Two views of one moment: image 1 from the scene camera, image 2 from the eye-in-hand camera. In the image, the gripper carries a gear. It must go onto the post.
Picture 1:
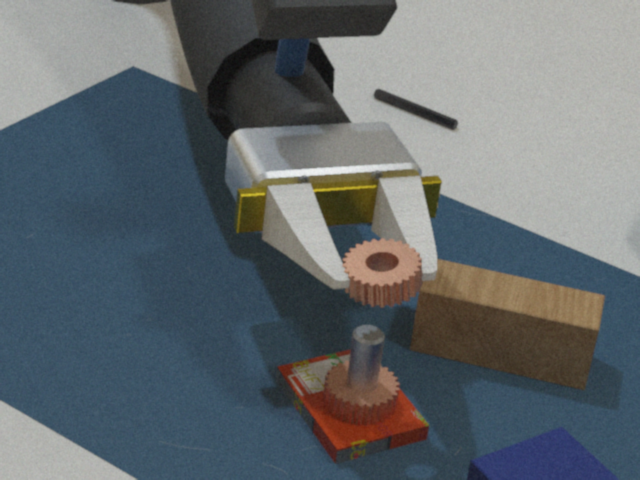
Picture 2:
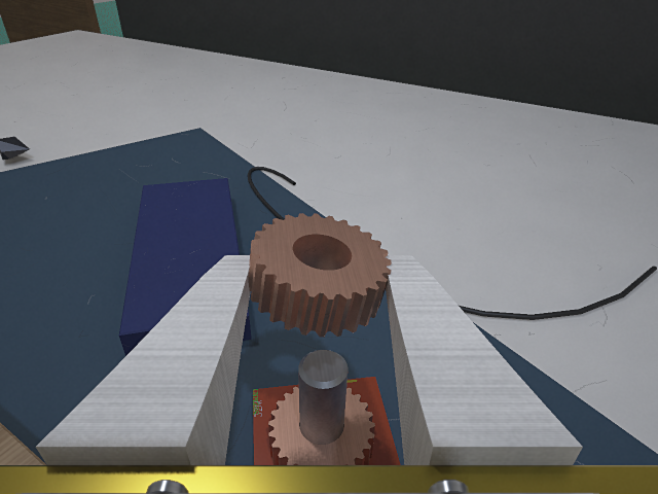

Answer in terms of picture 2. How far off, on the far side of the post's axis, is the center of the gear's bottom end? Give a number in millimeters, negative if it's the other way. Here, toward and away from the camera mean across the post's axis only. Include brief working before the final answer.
Picture 2: lower end at (314, 287), post at (323, 365)
Picture 1: lower end at (382, 283), post at (368, 332)
Let g be the gap along the axis, d the offset away from picture 2's camera, and s the offset to the right in picture 2
s ≈ -2.5 mm
In picture 2 it looks 18.2 mm out along the axis: 0.65 g + 0.76 d + 0.01 s = 18.2
In picture 1 it looks 20.9 mm out along the axis: 0.81 g - 0.54 d - 0.24 s = 20.9
Solving: g = 26.1 mm, d = 1.6 mm
=> 1.6
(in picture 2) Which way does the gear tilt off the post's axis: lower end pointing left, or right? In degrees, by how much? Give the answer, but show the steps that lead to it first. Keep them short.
Lower end at (314, 287)
10 mm back along its center line: (321, 254)
If it were straight, that would be at (315, 254)
The difference has a component of 6.6 px right
At about 4.35 px/mm, that's 6.6 / 4.35 = 1.5 mm
Its upper end leans asin(1.5 / 10) = 9° that way, so its lower end points left
=> left, 9°
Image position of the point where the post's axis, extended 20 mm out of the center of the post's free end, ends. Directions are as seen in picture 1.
(374, 293)
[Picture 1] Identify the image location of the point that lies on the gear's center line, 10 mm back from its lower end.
(382, 263)
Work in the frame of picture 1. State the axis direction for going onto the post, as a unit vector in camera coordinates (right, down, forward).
[-0.09, 0.84, 0.54]
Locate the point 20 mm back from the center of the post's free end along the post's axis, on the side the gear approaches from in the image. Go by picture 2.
(324, 311)
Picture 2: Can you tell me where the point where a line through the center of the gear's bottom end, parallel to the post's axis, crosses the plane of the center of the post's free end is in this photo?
(314, 360)
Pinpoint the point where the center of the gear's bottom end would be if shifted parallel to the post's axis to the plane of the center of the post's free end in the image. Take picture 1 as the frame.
(375, 334)
